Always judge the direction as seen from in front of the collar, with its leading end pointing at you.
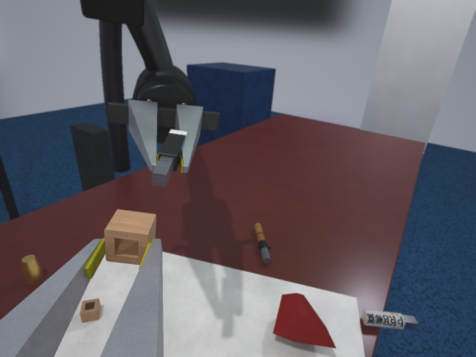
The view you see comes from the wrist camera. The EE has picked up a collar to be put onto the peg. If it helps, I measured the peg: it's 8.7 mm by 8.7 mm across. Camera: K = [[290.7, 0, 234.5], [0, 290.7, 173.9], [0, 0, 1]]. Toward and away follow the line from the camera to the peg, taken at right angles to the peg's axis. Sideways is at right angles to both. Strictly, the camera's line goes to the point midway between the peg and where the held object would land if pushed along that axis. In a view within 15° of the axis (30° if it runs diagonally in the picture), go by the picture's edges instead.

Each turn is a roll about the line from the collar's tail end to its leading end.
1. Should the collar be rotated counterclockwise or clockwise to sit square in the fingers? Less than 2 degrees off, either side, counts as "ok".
clockwise
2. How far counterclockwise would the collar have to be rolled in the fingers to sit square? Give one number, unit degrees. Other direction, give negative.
-9
